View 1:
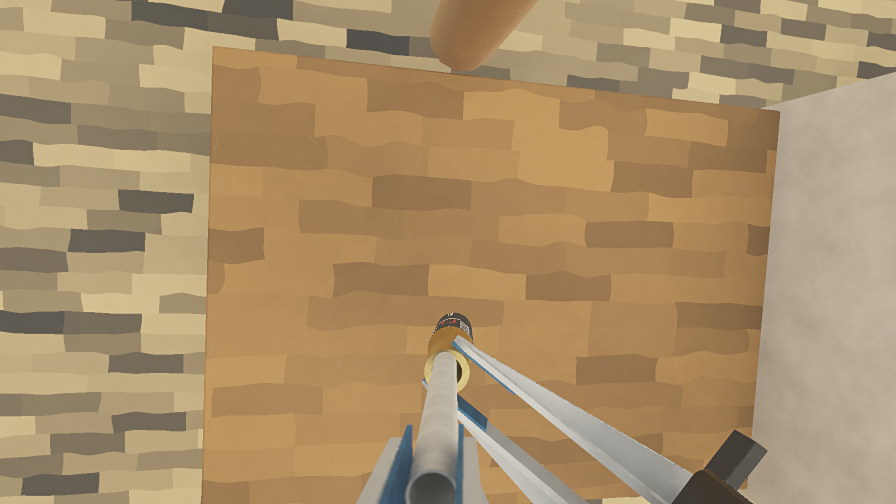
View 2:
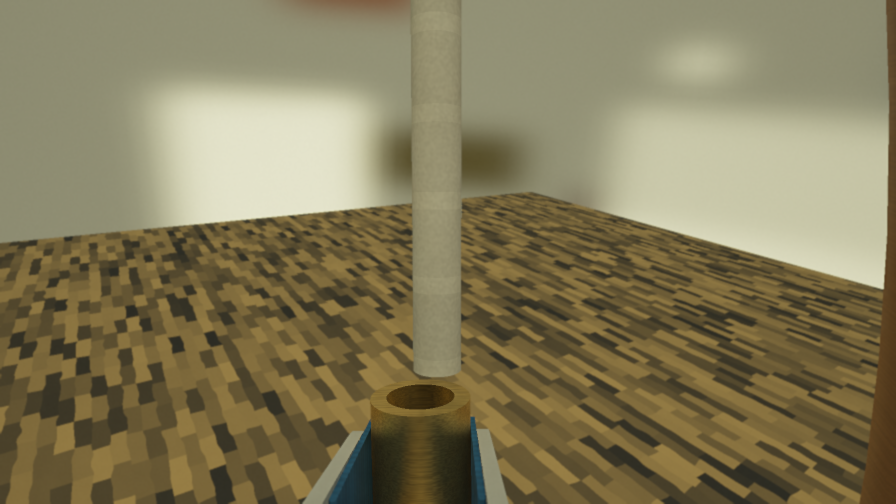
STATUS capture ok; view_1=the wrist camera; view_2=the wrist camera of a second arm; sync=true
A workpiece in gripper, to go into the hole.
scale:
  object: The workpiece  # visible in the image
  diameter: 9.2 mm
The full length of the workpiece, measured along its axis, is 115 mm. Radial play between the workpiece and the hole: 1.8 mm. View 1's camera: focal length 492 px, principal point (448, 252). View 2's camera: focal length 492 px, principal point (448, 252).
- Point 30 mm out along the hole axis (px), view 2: (417, 236)
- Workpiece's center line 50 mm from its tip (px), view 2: (436, 103)
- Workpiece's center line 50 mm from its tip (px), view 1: (441, 395)
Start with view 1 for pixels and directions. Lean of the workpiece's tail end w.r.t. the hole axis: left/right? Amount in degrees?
Right, 1°
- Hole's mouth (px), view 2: (420, 396)
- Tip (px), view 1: (445, 363)
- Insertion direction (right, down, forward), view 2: [0.01, 1.00, 0.08]
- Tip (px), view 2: (437, 368)
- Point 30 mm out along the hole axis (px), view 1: (443, 390)
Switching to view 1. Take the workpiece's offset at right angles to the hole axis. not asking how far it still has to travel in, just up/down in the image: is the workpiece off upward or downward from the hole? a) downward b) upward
b
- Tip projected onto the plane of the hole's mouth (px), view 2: (437, 389)
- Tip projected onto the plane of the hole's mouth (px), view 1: (445, 361)
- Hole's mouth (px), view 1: (446, 372)
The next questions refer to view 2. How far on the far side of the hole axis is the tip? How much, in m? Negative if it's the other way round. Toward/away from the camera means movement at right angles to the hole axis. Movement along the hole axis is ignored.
+0.003
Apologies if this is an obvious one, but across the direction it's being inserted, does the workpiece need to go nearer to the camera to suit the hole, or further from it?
nearer
